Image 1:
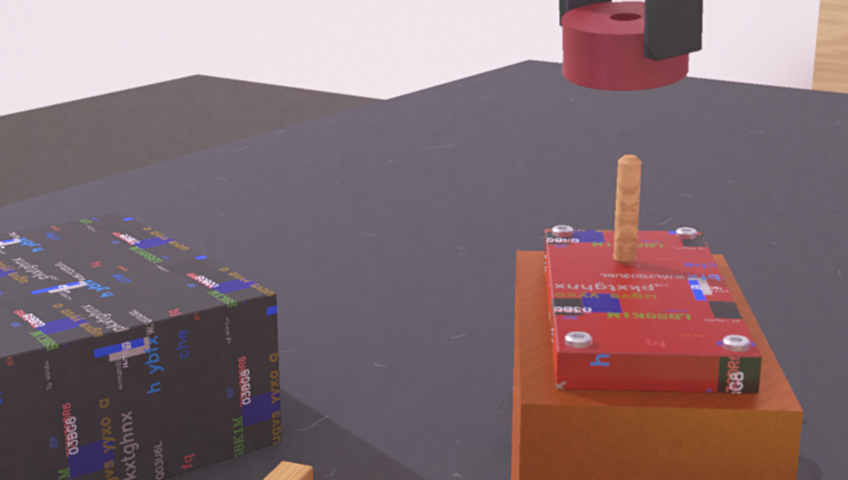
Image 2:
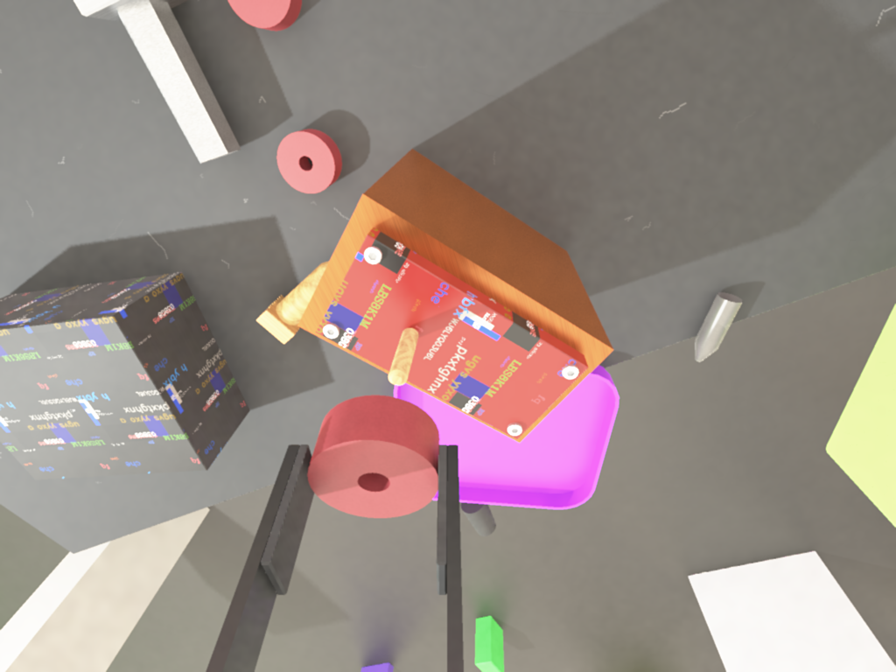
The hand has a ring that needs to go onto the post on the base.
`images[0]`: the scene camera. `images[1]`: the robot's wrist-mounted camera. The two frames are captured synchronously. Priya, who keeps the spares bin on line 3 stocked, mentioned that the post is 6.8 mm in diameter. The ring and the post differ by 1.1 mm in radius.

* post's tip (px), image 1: [629, 156]
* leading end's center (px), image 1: [625, 71]
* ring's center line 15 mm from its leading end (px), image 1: [625, 20]
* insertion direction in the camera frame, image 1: [0.00, 0.95, 0.30]
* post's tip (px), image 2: [396, 380]
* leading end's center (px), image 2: [381, 436]
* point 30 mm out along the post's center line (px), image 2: [378, 441]
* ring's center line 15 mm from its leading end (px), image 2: [374, 479]
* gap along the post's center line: 25.2 mm
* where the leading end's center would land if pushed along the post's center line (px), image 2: [395, 386]
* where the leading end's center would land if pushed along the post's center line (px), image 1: [621, 157]
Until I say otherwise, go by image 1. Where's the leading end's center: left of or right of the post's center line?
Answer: left
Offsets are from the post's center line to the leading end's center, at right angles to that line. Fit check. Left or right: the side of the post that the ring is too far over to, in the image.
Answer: Left
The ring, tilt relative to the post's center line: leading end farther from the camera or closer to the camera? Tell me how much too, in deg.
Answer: farther, 7°
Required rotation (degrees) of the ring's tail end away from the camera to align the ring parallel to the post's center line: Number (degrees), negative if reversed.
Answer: 7
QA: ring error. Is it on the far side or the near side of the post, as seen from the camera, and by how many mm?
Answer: Near side, 1.2 mm
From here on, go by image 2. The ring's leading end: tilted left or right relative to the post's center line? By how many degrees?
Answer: left, 6°
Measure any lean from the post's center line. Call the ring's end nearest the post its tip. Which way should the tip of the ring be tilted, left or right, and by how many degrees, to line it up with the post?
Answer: Right, 6 degrees
